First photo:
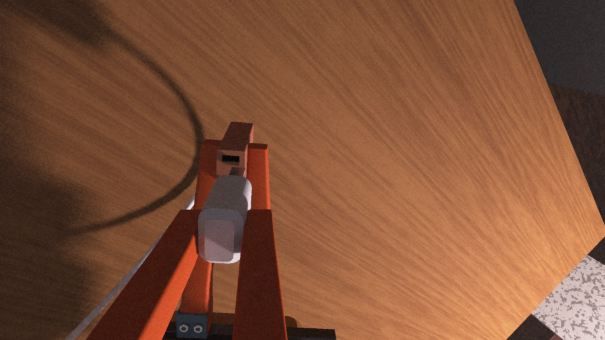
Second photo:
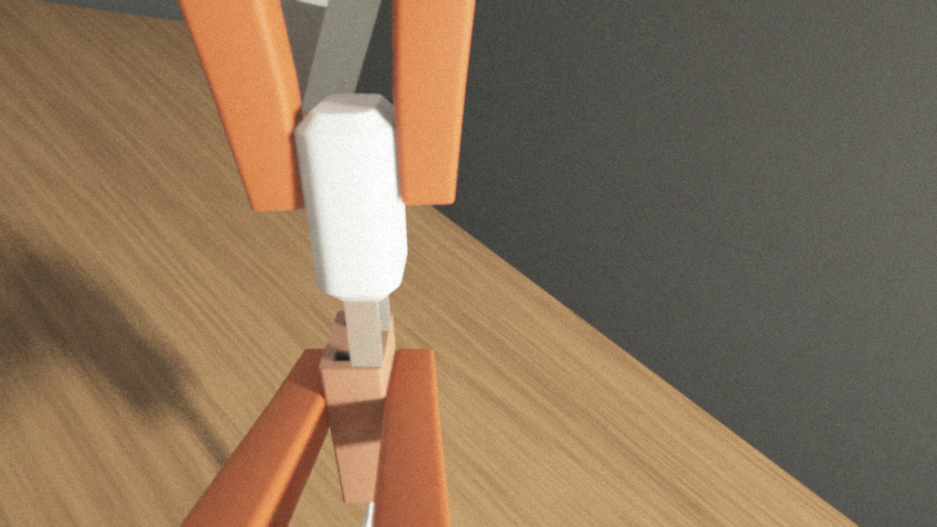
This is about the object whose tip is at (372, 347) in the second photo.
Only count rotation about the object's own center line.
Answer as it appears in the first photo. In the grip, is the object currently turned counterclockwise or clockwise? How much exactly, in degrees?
clockwise, 5°
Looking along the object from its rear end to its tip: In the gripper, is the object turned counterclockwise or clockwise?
clockwise
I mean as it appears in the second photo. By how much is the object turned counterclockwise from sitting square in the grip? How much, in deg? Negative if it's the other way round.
-5
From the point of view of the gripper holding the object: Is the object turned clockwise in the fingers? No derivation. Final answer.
yes
